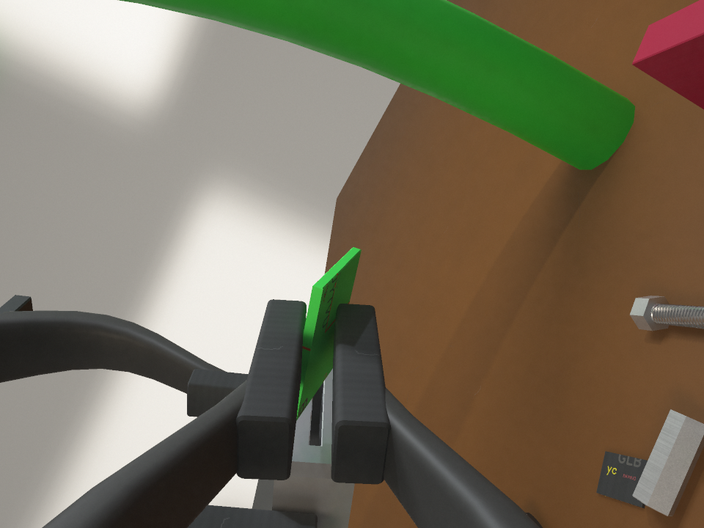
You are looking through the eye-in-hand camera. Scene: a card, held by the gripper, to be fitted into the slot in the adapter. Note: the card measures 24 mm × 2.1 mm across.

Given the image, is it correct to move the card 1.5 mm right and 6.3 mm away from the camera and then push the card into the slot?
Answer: No. Swing the card's back end 5° left, pivoting on its leading end. Turn it 20° counterclockwise, as seen from its back end. Then make that move, and push it straight in.
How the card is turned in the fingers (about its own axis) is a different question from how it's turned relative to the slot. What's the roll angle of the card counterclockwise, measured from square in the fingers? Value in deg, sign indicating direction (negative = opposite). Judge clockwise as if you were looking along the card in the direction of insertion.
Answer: -20
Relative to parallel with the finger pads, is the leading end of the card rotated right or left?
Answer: left
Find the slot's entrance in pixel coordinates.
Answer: (317, 409)
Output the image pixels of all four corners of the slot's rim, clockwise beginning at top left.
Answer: (314, 378), (324, 379), (321, 445), (309, 444)
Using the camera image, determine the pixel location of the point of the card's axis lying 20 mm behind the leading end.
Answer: (328, 315)
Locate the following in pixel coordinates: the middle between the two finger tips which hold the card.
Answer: (320, 326)
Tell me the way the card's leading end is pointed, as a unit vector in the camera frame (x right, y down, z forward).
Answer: [-0.20, 0.89, 0.41]
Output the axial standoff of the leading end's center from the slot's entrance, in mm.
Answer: 10.7
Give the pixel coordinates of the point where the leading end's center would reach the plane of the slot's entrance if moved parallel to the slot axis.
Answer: (309, 426)
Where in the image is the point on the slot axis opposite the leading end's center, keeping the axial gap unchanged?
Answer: (321, 374)
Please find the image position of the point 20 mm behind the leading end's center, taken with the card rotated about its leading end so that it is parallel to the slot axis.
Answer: (320, 314)
